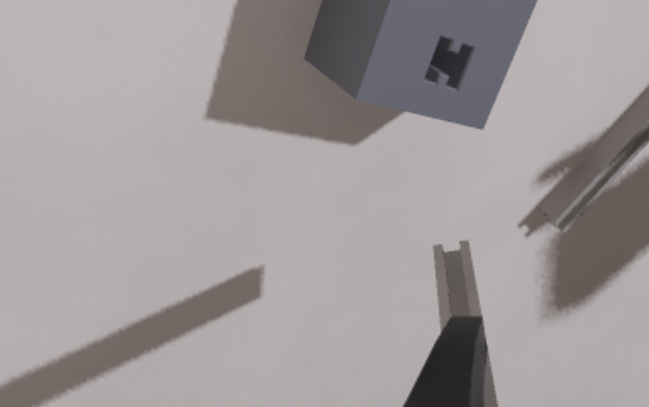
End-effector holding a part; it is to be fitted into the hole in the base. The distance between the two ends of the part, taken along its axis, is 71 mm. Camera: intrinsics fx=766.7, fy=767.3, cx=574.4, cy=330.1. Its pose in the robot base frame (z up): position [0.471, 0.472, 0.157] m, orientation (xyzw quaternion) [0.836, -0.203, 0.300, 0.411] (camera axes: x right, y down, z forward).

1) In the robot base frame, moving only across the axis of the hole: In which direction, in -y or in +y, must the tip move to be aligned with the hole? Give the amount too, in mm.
40.3 mm +y
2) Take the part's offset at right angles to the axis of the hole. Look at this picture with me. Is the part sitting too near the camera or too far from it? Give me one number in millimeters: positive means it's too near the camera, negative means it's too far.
-27.3 mm
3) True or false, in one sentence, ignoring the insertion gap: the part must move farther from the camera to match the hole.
False, it must not move farther from the camera.
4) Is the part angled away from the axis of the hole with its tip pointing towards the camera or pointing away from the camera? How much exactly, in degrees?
31° away
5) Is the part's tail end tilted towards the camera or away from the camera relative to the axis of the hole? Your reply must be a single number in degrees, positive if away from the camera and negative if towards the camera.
-31
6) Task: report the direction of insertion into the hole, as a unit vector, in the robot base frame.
[0.00, 0.00, -1.00]
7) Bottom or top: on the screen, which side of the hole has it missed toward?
bottom
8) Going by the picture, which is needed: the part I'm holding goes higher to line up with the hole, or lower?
higher
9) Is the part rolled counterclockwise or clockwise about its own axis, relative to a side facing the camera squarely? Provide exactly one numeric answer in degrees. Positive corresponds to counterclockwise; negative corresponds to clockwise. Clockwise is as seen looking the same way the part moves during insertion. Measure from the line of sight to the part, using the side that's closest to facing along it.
+2
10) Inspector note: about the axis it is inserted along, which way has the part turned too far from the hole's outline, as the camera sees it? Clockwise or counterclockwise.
counterclockwise
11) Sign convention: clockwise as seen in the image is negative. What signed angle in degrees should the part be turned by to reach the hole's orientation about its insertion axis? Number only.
-32
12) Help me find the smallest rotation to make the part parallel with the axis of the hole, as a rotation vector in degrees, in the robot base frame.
[20, 27, 0]
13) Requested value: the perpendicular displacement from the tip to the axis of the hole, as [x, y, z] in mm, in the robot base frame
[19.1, 40.3, 0.0]
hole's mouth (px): (449, 64)
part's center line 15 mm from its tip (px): (457, 288)
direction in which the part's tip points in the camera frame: [-0.19, -0.55, 0.82]
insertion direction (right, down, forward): [-0.67, -0.57, 0.48]
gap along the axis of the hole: 12.0 mm
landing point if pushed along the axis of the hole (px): (426, 233)
